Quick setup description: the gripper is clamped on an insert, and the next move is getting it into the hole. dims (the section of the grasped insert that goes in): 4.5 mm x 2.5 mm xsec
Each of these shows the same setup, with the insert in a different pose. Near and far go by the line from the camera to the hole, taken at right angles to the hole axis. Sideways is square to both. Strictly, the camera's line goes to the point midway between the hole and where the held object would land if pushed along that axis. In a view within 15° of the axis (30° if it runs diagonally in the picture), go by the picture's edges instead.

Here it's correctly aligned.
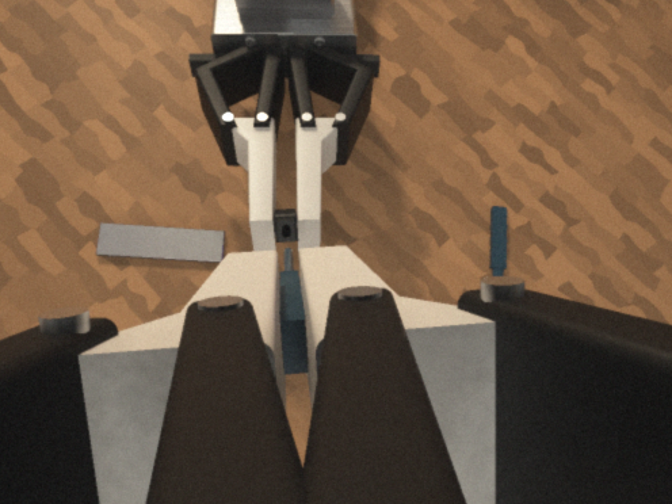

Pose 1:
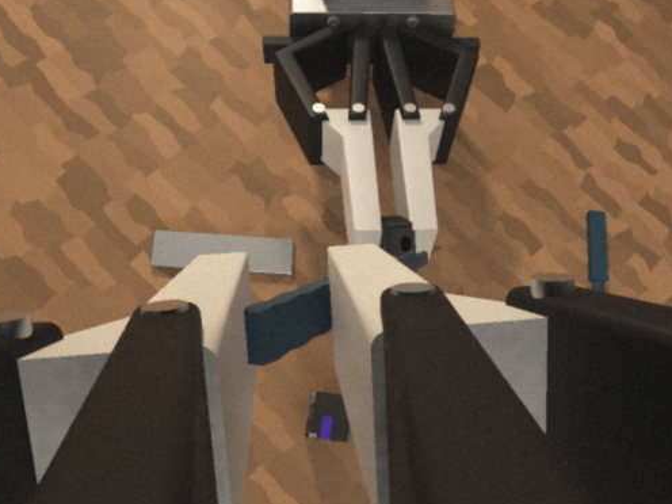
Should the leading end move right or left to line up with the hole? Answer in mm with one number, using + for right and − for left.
-1.0
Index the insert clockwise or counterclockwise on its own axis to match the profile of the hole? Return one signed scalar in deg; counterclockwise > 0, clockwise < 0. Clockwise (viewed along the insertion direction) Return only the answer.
0.0
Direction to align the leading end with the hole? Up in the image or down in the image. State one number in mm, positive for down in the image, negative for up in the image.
-1.0
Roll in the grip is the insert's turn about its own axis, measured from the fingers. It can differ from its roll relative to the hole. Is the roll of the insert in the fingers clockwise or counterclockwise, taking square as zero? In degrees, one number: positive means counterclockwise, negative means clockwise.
-0.6
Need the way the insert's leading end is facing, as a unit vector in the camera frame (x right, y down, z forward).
[0.42, -0.17, 0.89]

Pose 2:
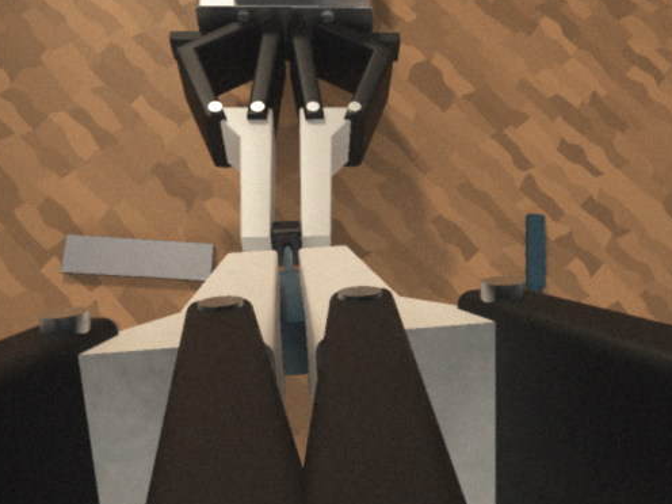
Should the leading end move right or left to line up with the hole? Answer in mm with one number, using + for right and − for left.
0.0
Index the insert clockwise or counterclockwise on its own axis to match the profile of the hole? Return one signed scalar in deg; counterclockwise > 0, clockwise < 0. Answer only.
0.0
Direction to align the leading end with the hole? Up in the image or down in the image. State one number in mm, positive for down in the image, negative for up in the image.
0.2
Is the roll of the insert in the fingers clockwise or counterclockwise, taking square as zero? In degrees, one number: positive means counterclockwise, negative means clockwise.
0.0
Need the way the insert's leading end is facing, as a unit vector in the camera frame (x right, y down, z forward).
[-0.11, -0.20, 0.97]

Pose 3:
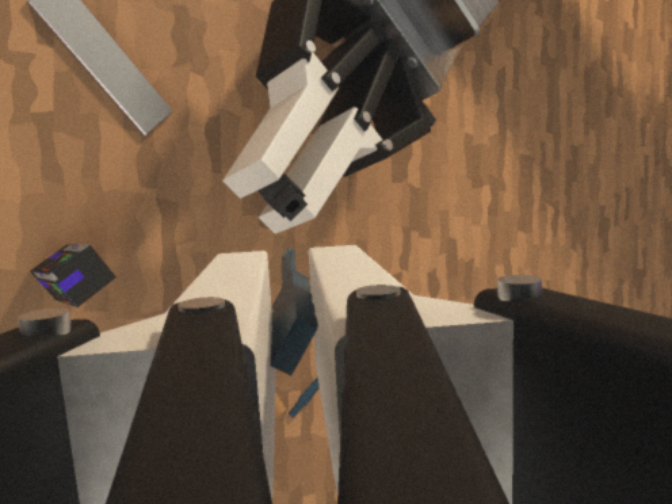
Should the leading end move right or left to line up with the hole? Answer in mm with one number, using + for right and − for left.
7.5
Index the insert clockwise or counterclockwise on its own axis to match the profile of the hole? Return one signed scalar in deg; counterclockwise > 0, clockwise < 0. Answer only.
-16.5
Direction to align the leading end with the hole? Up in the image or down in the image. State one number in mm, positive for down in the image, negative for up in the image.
-6.9
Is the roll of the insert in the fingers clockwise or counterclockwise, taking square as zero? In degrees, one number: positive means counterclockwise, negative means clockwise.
-31.9
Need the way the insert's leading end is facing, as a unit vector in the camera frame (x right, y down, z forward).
[-0.11, -0.19, 0.97]

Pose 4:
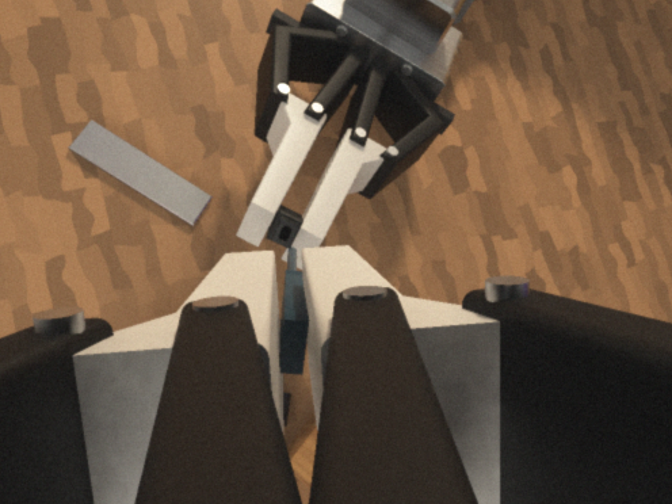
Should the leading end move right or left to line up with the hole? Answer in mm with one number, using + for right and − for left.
-1.7
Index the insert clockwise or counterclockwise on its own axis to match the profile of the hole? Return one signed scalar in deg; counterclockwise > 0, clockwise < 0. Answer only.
-19.1
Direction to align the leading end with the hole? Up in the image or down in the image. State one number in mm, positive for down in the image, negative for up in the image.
-3.0
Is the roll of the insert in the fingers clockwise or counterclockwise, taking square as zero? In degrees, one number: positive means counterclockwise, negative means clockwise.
-10.2
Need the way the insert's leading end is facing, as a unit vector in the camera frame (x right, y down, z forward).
[-0.10, -0.19, 0.98]

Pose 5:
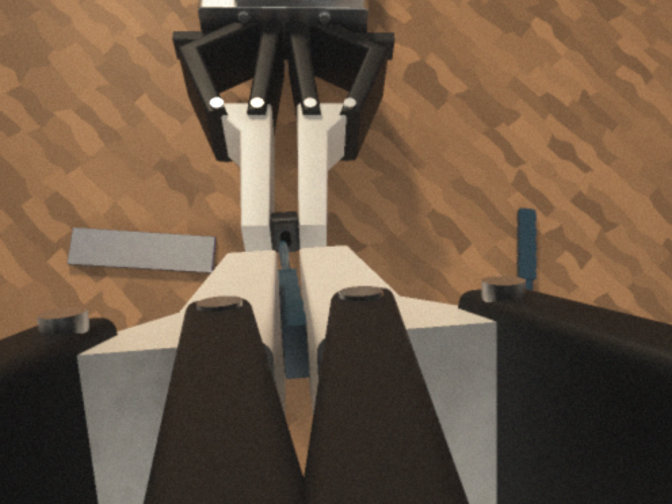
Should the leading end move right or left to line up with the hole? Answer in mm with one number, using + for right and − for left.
0.9
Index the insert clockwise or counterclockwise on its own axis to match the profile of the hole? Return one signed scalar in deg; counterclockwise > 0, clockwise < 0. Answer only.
0.0
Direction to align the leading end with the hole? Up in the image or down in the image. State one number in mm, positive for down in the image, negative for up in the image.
-0.9
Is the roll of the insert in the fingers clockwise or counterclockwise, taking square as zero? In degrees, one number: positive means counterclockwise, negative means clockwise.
0.0
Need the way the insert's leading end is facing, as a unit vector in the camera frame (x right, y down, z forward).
[-0.13, -0.22, 0.97]

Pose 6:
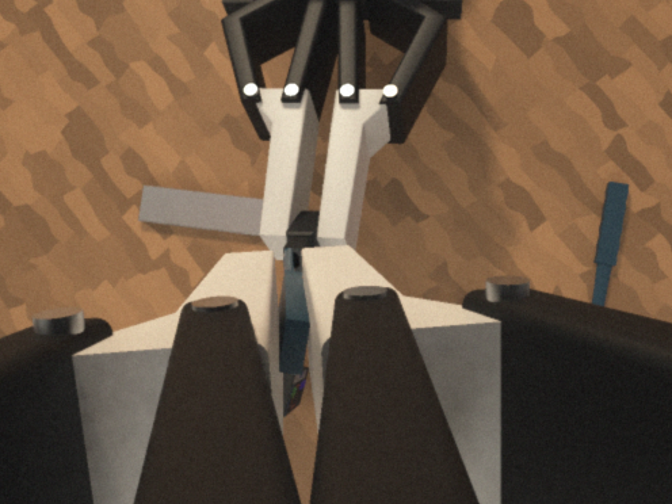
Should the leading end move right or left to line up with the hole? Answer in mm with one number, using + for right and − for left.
2.4
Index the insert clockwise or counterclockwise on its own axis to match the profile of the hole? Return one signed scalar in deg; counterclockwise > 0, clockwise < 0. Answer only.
12.6
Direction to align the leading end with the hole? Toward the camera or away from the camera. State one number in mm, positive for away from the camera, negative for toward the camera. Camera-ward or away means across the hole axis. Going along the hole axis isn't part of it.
3.9
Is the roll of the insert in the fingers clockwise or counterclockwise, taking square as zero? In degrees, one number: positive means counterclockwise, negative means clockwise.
-12.6
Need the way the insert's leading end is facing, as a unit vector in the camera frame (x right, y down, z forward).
[-0.11, -0.19, 0.97]
